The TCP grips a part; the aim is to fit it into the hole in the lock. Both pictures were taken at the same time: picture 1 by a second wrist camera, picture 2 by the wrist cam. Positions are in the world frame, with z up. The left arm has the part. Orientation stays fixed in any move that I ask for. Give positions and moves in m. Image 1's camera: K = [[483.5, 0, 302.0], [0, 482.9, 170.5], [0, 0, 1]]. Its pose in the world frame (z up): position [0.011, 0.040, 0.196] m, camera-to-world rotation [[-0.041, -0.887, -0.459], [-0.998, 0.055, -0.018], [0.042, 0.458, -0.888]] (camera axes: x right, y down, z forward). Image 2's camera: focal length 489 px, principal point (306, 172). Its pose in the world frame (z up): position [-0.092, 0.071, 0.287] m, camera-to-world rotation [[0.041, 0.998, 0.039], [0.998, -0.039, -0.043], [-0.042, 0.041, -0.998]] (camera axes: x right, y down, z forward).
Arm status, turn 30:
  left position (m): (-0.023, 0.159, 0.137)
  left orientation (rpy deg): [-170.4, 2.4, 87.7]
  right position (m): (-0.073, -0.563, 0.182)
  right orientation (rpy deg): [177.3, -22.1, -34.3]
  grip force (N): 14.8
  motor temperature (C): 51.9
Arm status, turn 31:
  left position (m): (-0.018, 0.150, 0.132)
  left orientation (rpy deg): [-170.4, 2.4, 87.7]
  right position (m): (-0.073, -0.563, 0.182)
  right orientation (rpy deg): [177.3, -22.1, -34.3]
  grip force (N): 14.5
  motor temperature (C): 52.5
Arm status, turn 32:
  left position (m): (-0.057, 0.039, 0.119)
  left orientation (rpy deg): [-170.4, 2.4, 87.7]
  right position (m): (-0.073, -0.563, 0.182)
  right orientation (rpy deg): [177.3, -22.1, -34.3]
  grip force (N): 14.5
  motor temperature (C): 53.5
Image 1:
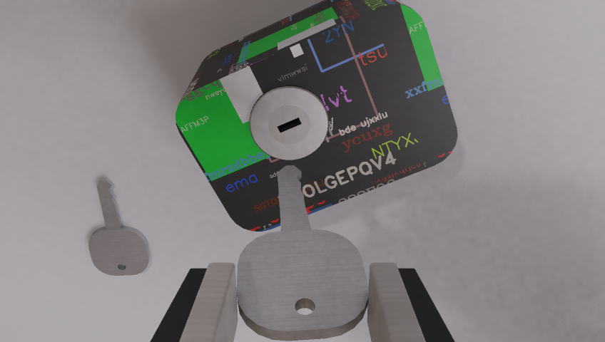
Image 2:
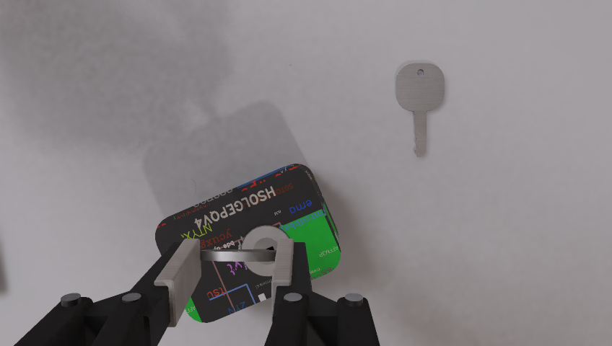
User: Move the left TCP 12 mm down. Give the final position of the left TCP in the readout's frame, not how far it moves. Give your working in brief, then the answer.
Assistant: Now at (-0.057, 0.039, 0.119)
Move by (0.000, 0.000, -0.012)
x: -0.057 + 0.000 = -0.057
y: 0.039 + 0.000 = 0.039
z: 0.119 - 0.012 = 0.107
Answer: (-0.057, 0.039, 0.107)
